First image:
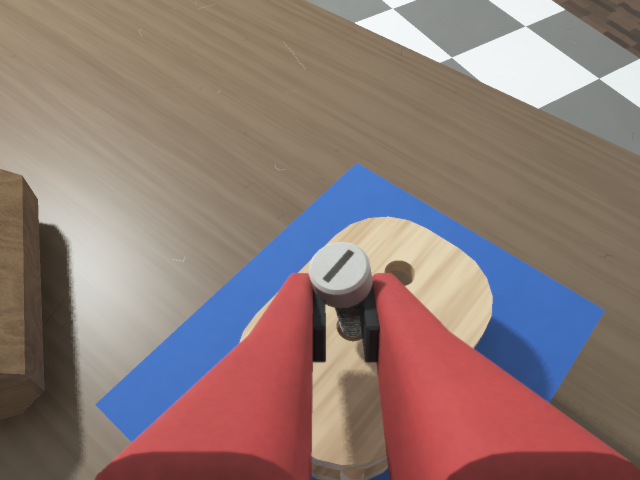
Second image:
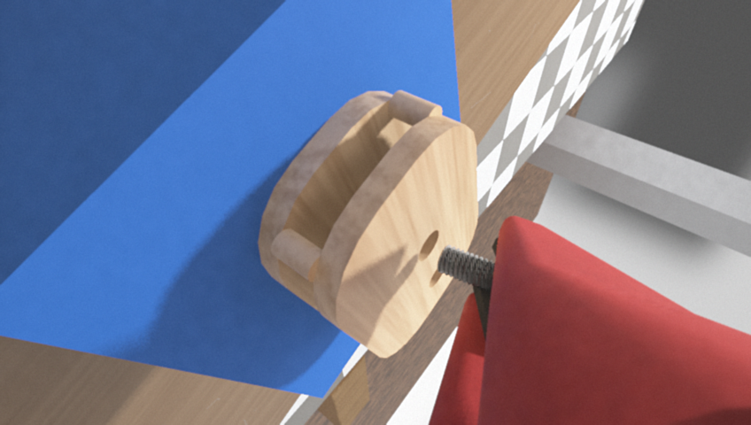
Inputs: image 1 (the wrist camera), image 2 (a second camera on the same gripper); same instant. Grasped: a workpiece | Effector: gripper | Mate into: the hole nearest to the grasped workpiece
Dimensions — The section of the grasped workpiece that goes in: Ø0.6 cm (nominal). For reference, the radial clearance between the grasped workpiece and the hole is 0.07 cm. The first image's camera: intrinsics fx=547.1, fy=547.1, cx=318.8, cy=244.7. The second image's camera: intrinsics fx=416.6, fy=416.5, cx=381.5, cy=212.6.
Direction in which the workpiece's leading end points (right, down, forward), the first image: [0.16, 0.56, 0.81]
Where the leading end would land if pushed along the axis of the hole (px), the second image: [425, 247]

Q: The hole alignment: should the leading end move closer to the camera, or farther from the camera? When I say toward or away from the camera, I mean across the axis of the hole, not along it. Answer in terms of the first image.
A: Farther
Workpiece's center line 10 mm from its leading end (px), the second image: [491, 277]
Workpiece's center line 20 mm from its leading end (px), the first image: [341, 277]
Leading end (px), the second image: [443, 258]
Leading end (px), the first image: [353, 324]
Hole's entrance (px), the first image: [352, 326]
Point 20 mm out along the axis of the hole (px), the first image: [357, 280]
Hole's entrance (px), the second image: [429, 245]
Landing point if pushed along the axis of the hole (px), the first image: [352, 333]

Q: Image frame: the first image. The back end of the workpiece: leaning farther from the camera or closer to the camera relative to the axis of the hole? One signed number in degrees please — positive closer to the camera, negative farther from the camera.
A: +1

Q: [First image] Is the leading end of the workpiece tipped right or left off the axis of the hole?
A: Right

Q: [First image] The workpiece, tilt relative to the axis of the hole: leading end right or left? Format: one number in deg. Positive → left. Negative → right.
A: -9
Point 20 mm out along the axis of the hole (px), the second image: [518, 297]

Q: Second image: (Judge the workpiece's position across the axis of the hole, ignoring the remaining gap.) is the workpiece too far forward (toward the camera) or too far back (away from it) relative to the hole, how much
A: too far forward, 1.7 mm

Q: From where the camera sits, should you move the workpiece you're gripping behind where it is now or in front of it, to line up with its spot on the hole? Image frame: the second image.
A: Behind
